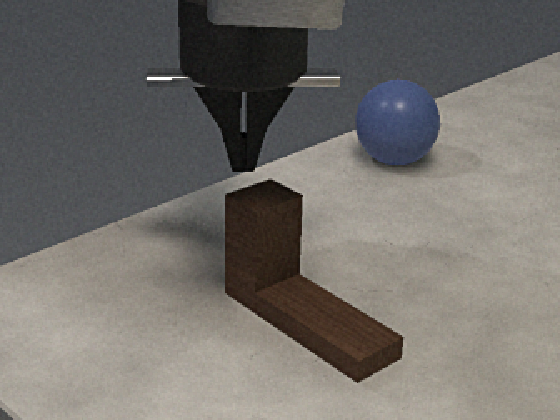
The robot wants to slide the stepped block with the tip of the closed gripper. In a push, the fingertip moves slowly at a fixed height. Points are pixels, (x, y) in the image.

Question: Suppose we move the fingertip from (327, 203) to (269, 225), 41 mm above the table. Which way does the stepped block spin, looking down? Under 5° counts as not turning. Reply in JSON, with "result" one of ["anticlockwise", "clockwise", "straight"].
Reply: {"result": "anticlockwise"}
